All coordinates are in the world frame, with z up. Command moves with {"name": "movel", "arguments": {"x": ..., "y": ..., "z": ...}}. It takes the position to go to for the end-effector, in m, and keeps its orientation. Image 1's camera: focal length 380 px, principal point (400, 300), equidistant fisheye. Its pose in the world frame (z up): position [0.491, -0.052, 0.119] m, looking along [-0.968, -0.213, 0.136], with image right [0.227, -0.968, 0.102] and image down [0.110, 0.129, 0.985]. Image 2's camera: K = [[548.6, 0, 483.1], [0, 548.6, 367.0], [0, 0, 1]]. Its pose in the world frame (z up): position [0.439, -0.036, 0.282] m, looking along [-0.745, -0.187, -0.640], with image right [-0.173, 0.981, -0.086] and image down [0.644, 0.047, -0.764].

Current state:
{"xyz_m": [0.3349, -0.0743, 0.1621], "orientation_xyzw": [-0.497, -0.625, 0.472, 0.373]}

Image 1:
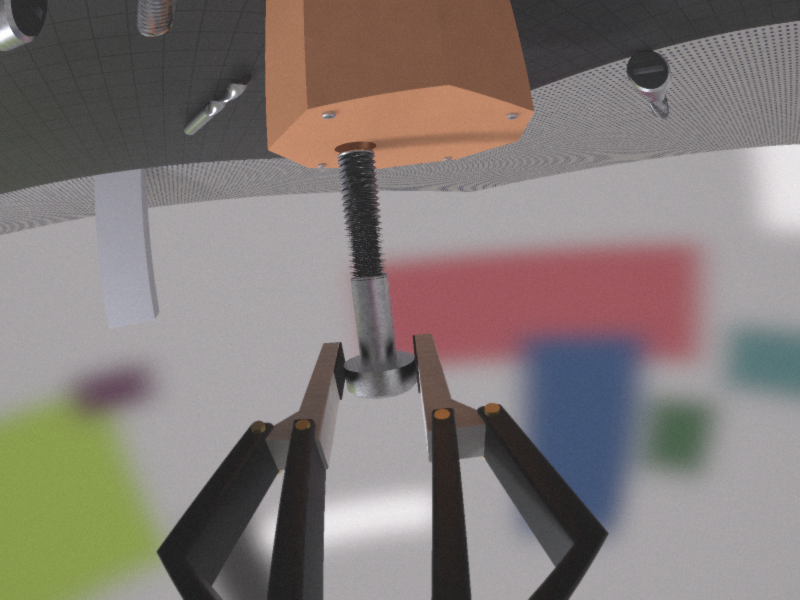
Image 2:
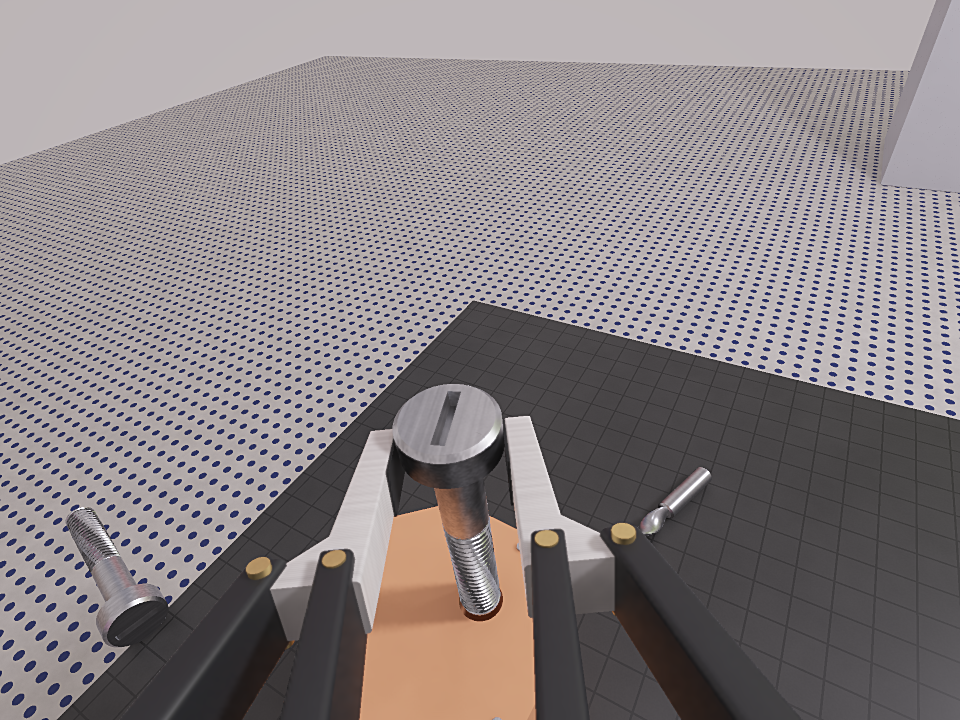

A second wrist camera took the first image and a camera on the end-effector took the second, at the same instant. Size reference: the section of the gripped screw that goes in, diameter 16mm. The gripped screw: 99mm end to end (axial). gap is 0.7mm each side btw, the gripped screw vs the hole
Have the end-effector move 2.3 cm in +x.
{"name": "movel", "arguments": {"x": 0.3579, "y": -0.0743, "z": 0.1621}}
